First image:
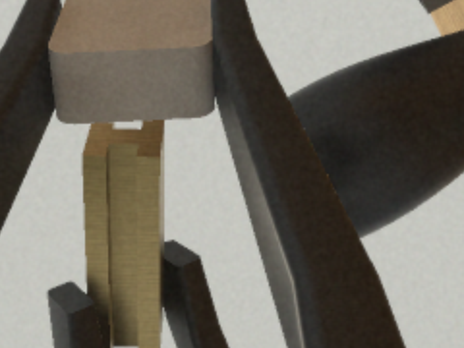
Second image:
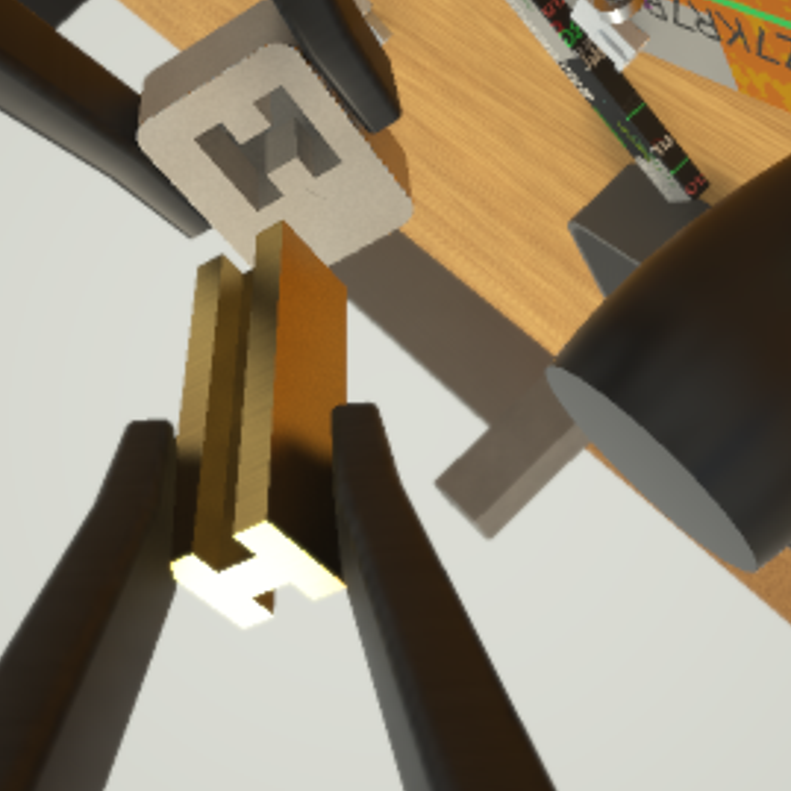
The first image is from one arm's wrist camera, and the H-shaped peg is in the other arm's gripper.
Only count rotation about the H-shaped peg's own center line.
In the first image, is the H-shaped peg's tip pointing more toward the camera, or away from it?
Toward

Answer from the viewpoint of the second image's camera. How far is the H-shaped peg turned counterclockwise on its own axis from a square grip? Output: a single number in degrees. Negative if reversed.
31

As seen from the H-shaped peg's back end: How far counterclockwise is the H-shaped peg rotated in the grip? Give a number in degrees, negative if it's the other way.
31

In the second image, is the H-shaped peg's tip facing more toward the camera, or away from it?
Away
